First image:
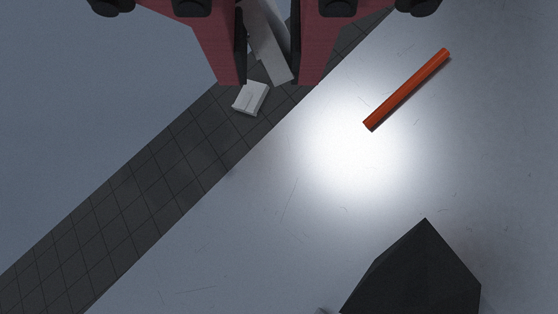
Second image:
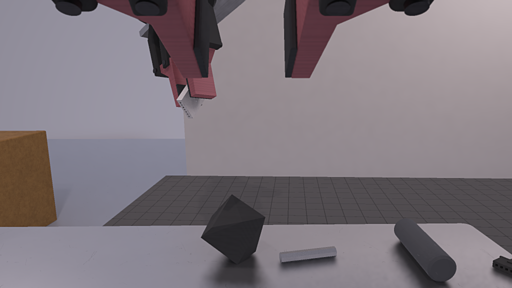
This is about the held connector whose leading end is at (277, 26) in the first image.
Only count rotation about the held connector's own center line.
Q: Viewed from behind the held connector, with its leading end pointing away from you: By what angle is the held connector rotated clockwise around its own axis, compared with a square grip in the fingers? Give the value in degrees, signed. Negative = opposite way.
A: -26
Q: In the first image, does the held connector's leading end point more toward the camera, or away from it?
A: away
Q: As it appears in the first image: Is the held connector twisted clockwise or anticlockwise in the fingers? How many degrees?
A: 26 degrees anticlockwise
